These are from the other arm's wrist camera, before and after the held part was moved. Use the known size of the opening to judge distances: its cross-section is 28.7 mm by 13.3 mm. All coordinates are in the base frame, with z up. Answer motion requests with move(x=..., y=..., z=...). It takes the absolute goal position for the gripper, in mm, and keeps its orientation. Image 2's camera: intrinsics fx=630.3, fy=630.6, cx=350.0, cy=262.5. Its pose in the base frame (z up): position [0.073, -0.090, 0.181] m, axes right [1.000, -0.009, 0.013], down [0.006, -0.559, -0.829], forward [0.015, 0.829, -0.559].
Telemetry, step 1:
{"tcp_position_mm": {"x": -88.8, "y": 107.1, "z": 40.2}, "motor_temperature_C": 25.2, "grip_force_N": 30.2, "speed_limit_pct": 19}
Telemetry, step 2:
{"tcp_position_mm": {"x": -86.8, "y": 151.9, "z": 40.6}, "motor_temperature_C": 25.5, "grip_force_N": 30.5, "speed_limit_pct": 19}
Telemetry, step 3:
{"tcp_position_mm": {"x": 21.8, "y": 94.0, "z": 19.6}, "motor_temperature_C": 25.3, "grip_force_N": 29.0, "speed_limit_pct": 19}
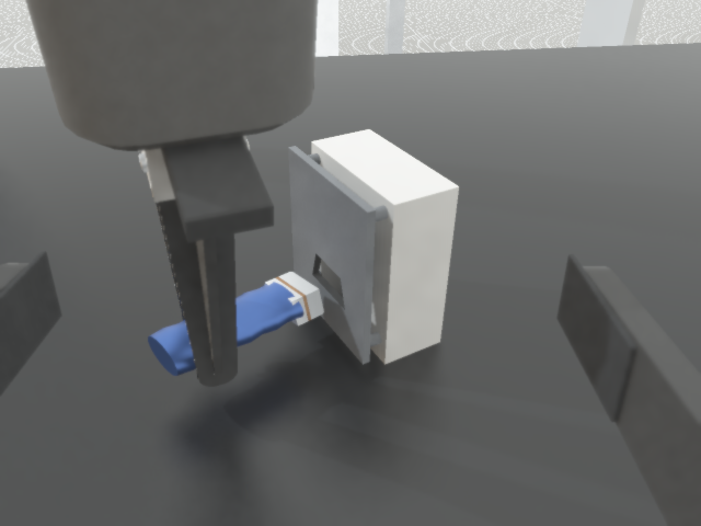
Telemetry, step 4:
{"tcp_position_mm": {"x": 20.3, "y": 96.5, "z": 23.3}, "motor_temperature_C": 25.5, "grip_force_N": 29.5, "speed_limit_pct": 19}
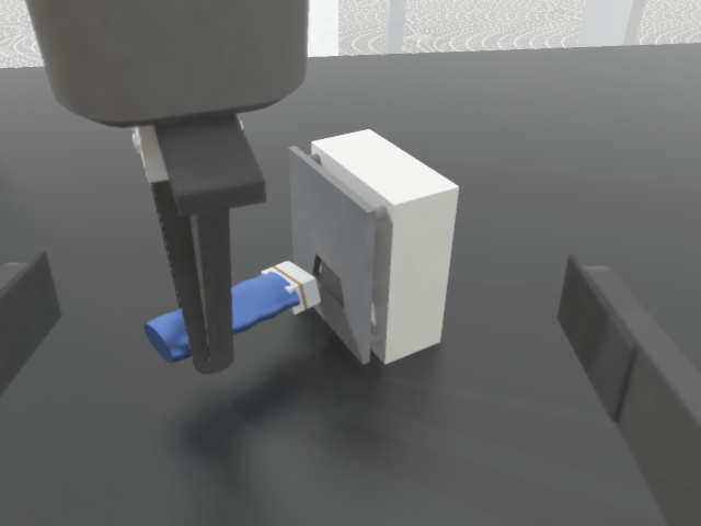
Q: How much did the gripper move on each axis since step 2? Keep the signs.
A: {"x": 107.1, "y": -55.4, "z": -17.3}

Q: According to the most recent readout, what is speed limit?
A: 19%

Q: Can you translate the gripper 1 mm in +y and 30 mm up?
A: move(x=20.3, y=97.5, z=53.3)
